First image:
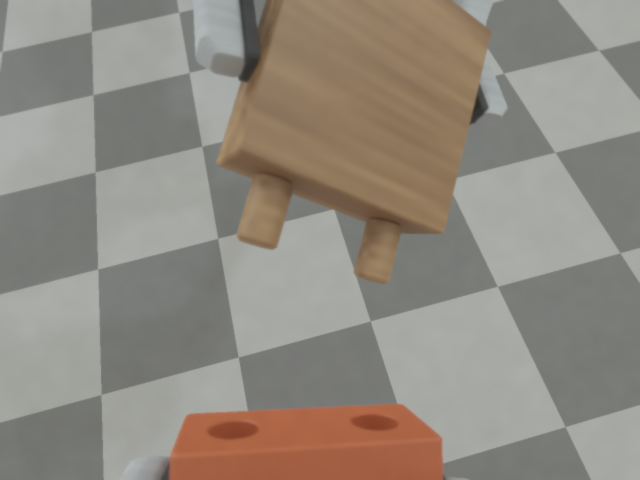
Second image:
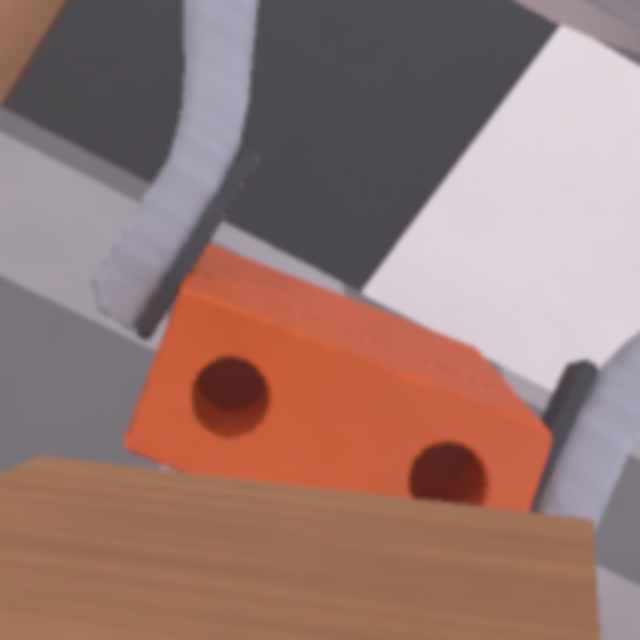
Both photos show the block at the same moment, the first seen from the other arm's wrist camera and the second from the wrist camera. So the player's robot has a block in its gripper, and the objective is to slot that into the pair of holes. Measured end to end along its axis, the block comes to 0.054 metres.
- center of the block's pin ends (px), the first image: [317, 263]
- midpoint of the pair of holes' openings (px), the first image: [306, 424]
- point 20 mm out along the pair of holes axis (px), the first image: [307, 302]
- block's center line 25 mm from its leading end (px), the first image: [352, 131]
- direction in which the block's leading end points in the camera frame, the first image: [-0.26, 0.96, -0.11]
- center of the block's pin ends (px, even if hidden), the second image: [328, 547]
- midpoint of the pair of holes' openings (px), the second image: [338, 440]
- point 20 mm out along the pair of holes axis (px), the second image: [353, 504]
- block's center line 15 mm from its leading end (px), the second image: [287, 602]
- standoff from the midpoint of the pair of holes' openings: 26.7 mm
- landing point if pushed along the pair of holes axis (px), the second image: [313, 453]
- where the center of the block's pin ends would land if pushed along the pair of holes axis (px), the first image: [315, 419]
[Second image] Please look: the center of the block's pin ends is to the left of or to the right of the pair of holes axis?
left
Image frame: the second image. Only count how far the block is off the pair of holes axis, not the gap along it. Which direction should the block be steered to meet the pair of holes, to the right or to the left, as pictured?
It should be steered to the right.
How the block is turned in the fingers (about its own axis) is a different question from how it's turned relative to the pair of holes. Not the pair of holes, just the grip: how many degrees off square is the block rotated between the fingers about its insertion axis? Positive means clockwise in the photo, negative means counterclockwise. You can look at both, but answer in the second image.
-2°
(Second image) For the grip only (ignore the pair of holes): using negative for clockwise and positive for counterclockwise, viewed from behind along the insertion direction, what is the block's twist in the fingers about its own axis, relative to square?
2°
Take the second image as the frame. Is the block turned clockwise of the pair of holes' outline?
No.
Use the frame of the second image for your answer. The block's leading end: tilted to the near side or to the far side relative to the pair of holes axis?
far side
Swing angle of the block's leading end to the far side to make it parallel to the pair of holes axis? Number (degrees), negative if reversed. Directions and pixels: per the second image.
-8
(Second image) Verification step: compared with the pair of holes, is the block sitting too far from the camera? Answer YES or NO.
YES
